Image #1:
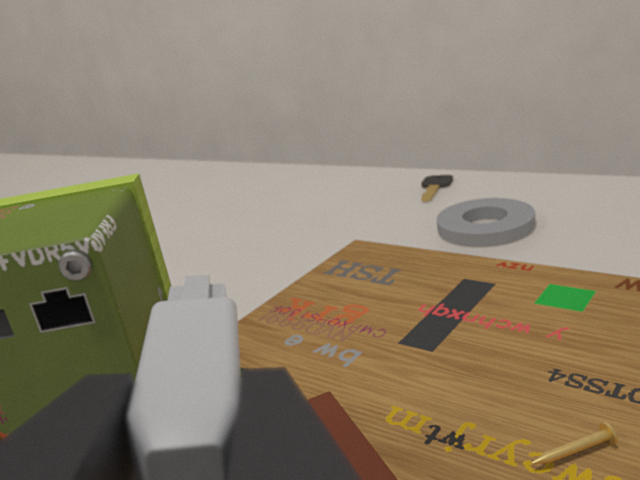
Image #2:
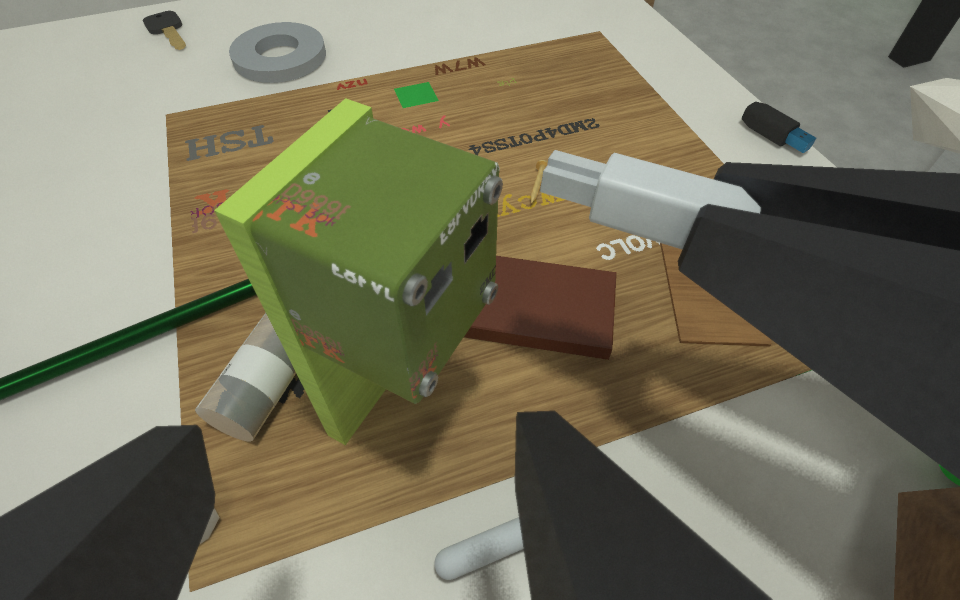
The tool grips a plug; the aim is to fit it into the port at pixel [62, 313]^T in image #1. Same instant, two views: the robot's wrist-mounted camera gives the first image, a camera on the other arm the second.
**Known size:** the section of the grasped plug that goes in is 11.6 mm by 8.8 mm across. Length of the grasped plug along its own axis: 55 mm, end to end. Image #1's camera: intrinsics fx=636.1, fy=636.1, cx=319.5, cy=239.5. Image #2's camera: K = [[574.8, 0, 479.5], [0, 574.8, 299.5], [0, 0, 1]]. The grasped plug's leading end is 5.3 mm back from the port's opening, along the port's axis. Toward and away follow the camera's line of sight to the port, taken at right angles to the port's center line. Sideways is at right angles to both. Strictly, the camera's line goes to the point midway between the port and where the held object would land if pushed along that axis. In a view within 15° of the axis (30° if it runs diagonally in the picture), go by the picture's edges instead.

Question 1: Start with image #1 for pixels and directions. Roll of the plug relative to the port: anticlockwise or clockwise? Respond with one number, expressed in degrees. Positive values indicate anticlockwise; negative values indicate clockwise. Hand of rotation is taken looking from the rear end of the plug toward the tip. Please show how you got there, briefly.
Across its tip, its midline runs from [171, 300] to [226, 296]
Matched to the port, that would run from [172, 304] to [225, 292]
So it's rolled about 9° clockwise
Answer: -9

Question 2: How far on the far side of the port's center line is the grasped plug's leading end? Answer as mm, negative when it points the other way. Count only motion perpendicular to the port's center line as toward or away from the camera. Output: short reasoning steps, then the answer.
Image #1: tip at [199, 298], port at [62, 313]
Image #2: tip at [548, 171], port at [476, 238]
Let g be the gap along the axis, d the offset away from image #1's camera, and s the offset to the right in image #1
s ≈ 25.3 mm
In image #1 it looks -16.2 mm out along the axis: 0.54 g + 0.83 d - 0.13 s = -16.2
In image #2 it looks 11.6 mm out along the axis: 0.94 g + 0.08 d + 0.32 s = 11.6
Solving: g = 5.3 mm, d = -19.0 mm
Answer: -19.0

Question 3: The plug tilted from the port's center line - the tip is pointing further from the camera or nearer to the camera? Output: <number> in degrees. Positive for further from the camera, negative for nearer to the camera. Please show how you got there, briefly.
If it were straight, the plug would be seen about 28° from end-on
It's seen about 26° from end-on
Its rear end leans 28 - 26 = 2° nearer to the camera, so its tip points further from the camera
Answer: 2

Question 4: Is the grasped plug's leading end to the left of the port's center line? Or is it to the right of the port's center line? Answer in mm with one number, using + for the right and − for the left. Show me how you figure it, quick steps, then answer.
Tip at [199, 298], port at [62, 313]
Gap along the axis ≈ 5.3 mm
Pushed straight in, it lands at [201, 287]
Its miss has a component of 116.3 px to the right
Scale that way ≈ 4.6 px/mm
Offset = 116.3 / 4.6 = 25.3 mm
Answer: 25.3

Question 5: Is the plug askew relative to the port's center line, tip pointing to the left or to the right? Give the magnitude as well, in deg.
4° left

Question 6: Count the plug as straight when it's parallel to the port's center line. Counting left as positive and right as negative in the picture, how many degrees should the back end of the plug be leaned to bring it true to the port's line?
4°
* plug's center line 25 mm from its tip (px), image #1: [194, 359]
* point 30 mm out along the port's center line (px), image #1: [11, 392]
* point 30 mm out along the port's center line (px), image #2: [588, 283]
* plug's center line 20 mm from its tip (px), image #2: [618, 191]
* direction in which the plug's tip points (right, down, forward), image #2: [-0.91, -0.33, 0.25]
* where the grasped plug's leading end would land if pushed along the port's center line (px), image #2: [530, 165]
